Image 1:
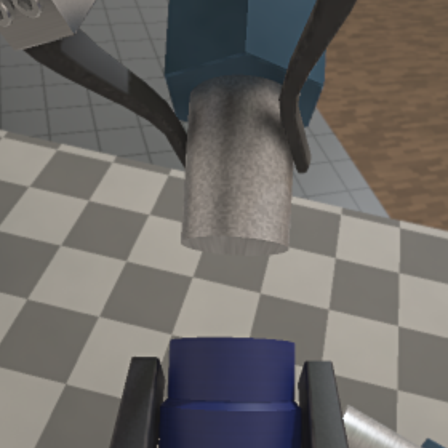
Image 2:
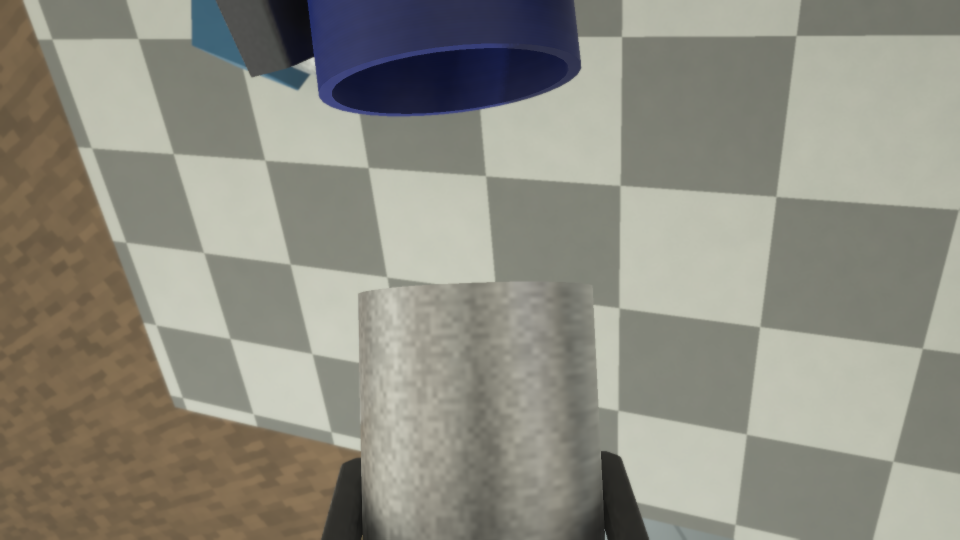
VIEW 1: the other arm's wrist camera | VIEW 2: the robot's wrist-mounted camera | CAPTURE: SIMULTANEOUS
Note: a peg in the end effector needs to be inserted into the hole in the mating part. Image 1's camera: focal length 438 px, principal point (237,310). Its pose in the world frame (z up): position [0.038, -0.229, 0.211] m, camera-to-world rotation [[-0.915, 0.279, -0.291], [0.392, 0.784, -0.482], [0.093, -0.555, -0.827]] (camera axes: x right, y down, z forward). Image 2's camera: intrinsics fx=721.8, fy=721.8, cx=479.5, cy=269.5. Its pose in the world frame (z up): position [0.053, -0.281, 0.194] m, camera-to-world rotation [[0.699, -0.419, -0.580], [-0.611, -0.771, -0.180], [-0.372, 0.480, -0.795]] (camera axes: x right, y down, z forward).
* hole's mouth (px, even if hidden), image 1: (232,342)
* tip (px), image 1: (234,247)
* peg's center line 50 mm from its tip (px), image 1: (245,62)
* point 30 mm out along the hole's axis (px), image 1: (235,230)
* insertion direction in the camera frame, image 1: [-0.02, 0.99, -0.15]
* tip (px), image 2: (475,291)
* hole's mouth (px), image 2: (450,85)
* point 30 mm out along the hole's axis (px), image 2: (479,327)
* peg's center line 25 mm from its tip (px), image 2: (482,498)
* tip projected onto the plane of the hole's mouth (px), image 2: (451,85)
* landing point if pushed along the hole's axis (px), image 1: (232,342)
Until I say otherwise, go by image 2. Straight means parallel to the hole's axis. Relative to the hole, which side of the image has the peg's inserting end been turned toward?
Right
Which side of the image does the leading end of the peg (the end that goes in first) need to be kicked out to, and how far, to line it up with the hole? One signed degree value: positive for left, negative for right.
5°
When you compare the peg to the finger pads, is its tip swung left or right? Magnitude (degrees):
left, 1°
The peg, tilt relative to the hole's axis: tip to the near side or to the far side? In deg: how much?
far side, 6°
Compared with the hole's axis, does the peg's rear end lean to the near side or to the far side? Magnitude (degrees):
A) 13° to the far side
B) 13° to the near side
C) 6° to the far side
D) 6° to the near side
D
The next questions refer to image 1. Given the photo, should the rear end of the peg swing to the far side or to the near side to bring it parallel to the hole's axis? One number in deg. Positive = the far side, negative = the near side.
7
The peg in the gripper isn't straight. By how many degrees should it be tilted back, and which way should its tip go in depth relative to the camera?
7°, tip toward the camera
